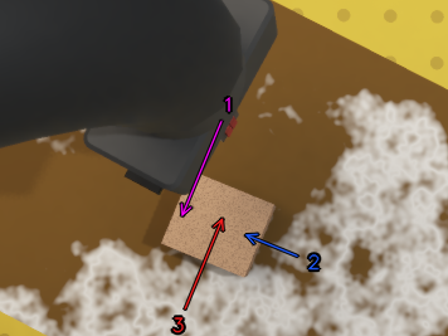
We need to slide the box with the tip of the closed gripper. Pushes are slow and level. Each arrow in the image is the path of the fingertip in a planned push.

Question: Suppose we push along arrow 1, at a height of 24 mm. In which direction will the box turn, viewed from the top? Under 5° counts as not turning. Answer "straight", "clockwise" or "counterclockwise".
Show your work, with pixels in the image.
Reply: The push goes from (221, 121) to (182, 214).
In the image, it goes mostly down.
The center of mass is at (220, 224).
The push's line passes left of the center of mass.
Pushing down, left of the center of mass, turns it counterclockwise.
Answer: counterclockwise
